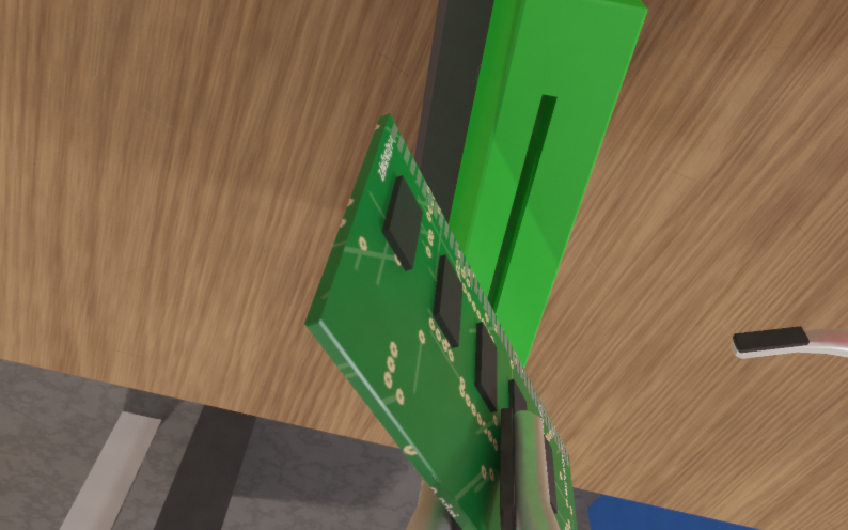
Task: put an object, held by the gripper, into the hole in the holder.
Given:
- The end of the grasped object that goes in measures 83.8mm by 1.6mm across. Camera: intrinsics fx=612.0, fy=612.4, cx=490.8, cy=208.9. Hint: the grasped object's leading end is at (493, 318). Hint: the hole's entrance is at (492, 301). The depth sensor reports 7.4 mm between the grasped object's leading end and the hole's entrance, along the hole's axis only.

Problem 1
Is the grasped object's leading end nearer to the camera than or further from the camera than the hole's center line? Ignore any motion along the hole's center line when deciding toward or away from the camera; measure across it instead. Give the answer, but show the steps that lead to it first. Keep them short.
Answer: Leading end at (493, 318), hole at (492, 301)
Gap along the axis ≈ 7.4 mm
Pushed straight in, it lands at (491, 290)
Its miss has a component of 11.4 px nearer to the camera
Scale that way ≈ 3.99 px/mm
Offset = 11.4 / 3.99 = 2.9 mm
Answer: nearer
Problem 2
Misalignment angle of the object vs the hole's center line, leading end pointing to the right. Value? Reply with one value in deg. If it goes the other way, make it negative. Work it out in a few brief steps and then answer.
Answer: Leading end at (493, 318)
30 mm back along its center line: (492, 475)
If it were straight, that would be at (504, 476)
The difference has a component of 12.4 px to the left
At about 7.41 px/mm, that's 12.4 / 7.41 = 1.7 mm
Its rear end leans asin(1.7 / 30) = 3° that way, so its leading end points to the right
Answer: 3
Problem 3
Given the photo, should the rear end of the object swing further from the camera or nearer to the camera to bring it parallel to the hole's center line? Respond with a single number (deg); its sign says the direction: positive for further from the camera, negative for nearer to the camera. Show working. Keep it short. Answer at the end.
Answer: If it were straight, the object would be seen about 45° from end-on
It's seen about 44° from end-on
Its rear end leans 45 - 44 = 1° nearer to the camera, so its leading end points further from the camera
Answer: 1
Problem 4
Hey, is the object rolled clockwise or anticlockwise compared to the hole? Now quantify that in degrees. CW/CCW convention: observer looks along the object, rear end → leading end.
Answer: 33° anticlockwise
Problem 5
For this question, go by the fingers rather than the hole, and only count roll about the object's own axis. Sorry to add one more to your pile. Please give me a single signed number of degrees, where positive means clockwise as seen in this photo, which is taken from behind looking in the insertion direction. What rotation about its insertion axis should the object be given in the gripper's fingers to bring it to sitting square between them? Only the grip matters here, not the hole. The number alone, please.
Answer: 18
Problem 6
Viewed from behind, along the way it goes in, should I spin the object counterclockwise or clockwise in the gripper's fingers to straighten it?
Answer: clockwise
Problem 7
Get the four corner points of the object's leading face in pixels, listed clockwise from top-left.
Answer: (386, 128), (396, 124), (566, 448), (558, 449)
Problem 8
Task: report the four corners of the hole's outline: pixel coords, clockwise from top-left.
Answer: (540, 101), (555, 104), (460, 435), (450, 434)
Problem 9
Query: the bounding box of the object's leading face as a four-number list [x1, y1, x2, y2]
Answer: [386, 124, 566, 449]
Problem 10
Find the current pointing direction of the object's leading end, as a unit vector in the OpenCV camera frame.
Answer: [0.01, -0.56, 0.83]
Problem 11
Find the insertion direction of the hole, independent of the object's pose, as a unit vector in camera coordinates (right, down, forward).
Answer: [-0.05, -0.56, 0.82]
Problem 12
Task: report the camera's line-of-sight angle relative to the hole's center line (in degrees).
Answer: 43
